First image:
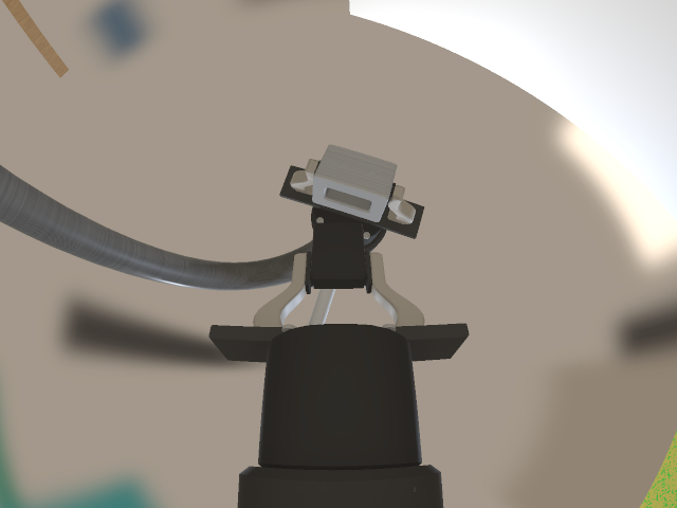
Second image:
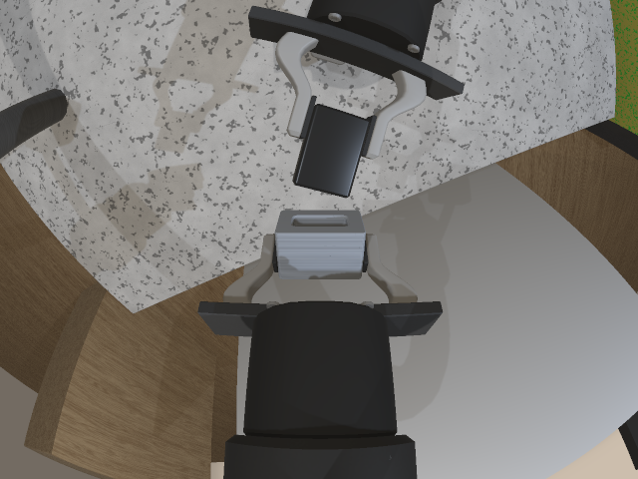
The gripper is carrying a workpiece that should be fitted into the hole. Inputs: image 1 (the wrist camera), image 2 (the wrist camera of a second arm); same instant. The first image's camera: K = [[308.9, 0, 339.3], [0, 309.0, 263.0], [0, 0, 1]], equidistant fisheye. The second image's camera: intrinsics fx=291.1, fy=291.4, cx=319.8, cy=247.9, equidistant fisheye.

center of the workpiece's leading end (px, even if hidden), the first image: (338, 227)
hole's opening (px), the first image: (347, 200)
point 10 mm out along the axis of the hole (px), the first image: (342, 214)
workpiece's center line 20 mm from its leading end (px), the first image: (338, 256)
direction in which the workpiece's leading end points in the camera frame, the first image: [-0.01, -0.78, 0.63]
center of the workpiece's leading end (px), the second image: (320, 190)
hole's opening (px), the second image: (320, 220)
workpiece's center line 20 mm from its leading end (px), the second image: (332, 147)
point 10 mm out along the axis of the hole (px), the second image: (320, 201)
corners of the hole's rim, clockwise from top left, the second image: (294, 216), (346, 216), (348, 225), (292, 225)
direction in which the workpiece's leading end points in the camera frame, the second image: [-0.26, 0.93, 0.26]
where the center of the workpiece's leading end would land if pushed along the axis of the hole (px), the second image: (320, 223)
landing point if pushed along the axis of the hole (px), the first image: (346, 203)

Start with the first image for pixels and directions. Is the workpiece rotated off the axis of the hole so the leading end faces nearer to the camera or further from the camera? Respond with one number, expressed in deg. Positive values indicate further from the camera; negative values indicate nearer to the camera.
18

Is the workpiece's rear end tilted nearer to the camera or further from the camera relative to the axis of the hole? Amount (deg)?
18° nearer

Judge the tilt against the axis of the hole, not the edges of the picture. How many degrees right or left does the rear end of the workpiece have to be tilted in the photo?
14° left.

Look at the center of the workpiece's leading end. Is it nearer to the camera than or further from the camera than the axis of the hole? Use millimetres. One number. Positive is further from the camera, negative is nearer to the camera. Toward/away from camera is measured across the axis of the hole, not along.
3.4

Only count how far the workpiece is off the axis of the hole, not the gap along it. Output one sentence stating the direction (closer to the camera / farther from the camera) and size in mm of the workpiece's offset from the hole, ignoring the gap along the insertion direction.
The workpiece is 3.4 mm farther from the camera.

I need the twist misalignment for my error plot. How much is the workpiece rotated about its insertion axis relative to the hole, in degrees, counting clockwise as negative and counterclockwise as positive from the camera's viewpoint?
8°

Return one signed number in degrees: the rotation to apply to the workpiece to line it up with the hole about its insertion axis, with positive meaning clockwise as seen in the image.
8
